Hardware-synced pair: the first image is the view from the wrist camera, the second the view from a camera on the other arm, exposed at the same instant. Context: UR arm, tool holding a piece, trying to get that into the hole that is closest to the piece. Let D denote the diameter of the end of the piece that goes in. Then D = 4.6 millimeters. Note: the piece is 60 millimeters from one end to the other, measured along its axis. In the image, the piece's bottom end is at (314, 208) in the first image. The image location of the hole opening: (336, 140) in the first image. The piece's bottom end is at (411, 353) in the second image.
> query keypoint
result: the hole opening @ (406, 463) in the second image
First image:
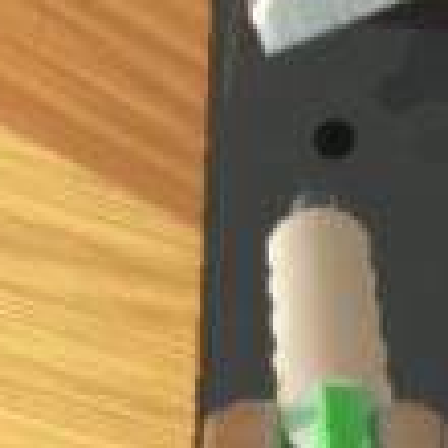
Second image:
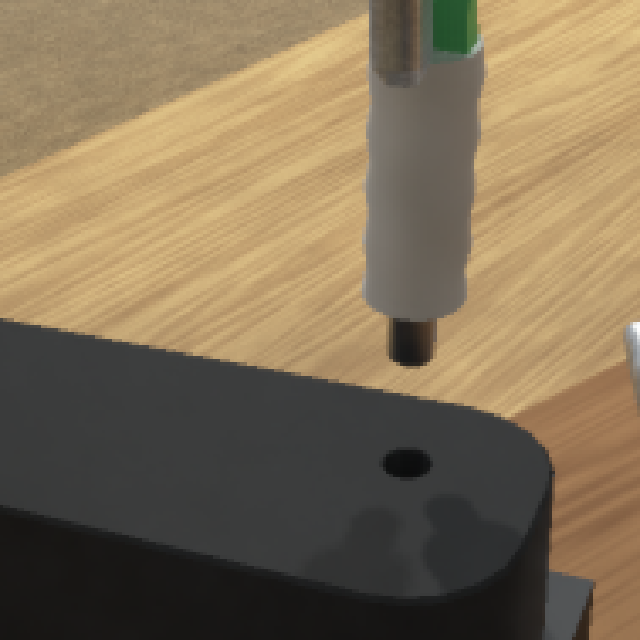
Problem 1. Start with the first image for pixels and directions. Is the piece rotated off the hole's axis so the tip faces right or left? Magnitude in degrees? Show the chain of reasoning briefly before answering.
Tip at (314, 208)
30 mm back along its center line: (334, 402)
If it were straight, that would be at (313, 417)
The difference has a component of 21.3 px right
At about 11.36 px/mm, that's 21.3 / 11.36 = 1.9 mm
Its tail end leans asin(1.9 / 30) = 4° that way, so its tip points left
So: 4° left
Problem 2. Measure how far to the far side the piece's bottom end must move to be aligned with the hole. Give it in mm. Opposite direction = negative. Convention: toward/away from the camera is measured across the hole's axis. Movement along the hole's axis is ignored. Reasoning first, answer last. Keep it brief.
The first image: tip at (314, 208), hole at (336, 140)
The second image: tip at (411, 353), hole at (406, 463)
Let g be the gap along the axis, d the offset away from the first image's camera, and s the offset to the right in the first image
s ≈ -2.2 mm
In the first image it looks 6.7 mm out along the axis: 0.57 g + 0.82 d + 0.01 s = 6.7
In the second image it looks 10.6 mm out along the axis: 0.81 g + 0.15 d - 0.57 s = 10.6
Solving: g = 11.5 mm, d = 0.2 mm
So: -0.2
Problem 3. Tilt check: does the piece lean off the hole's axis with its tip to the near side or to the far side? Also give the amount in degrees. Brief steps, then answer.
Tip at (314, 208)
30 mm back along its center line: (334, 402)
If it were straight, that would be at (313, 417)
The difference has a component of 14.9 px to the near side
At about 8.05 px/mm, that's 14.9 / 8.05 = 1.9 mm
Its tail end leans asin(1.9 / 30) = 4° that way, so its tip points to the far side
So: 4° to the far side
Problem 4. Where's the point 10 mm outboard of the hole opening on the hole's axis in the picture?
(336, 197)
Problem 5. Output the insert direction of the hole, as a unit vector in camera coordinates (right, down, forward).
[0.00, -0.74, 0.67]
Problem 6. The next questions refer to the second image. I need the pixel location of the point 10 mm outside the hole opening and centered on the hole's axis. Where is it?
(406, 379)
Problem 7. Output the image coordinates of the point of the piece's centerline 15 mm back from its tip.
(418, 219)
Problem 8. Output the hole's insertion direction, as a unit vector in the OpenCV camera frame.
[0.05, 0.83, 0.56]
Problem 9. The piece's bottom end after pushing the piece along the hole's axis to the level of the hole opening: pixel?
(411, 450)
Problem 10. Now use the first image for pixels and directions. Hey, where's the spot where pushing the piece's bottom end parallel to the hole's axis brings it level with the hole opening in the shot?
(315, 141)
